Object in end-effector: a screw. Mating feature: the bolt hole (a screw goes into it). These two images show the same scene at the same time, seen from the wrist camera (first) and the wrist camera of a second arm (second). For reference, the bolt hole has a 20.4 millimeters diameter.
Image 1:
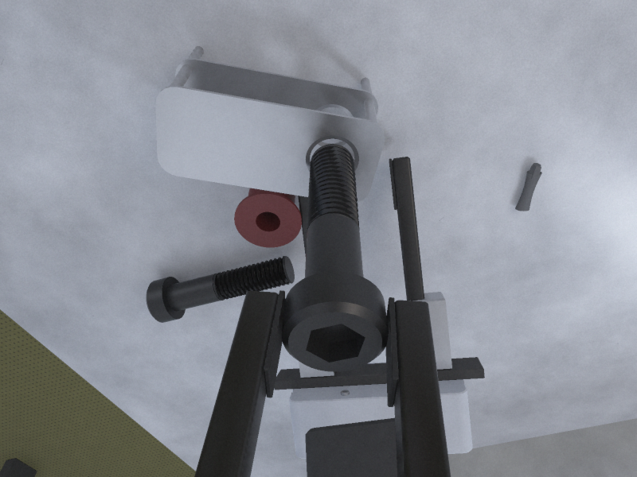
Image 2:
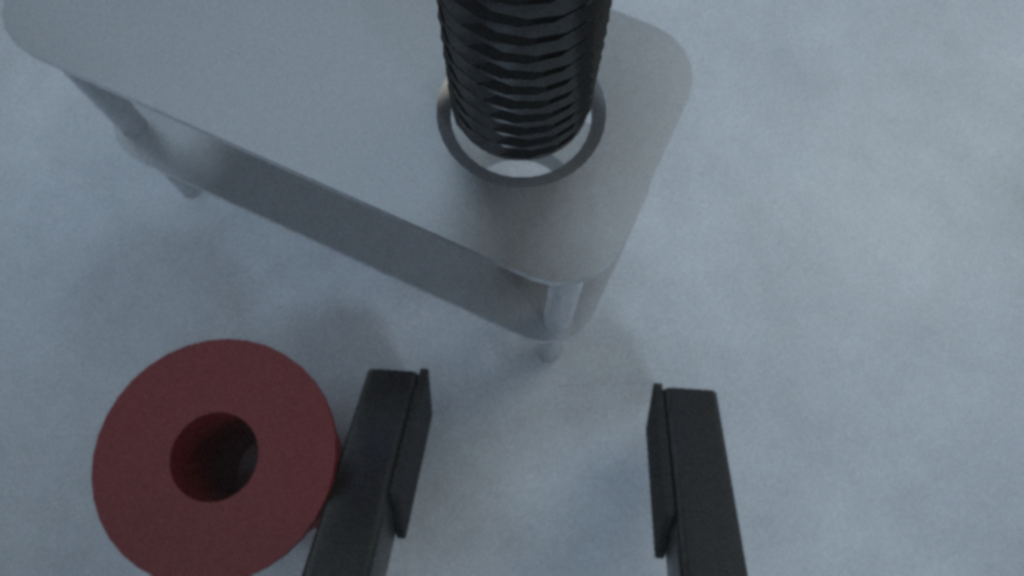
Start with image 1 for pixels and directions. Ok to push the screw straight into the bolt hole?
Yes. It's lined up and straight, so push it straight in.
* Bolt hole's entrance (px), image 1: (332, 159)
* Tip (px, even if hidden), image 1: (332, 162)
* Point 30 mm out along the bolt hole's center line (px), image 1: (333, 196)
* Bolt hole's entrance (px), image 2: (521, 110)
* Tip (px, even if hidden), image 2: (521, 100)
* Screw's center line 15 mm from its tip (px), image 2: (522, 35)
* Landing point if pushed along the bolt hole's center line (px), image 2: (520, 109)
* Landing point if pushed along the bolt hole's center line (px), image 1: (332, 159)
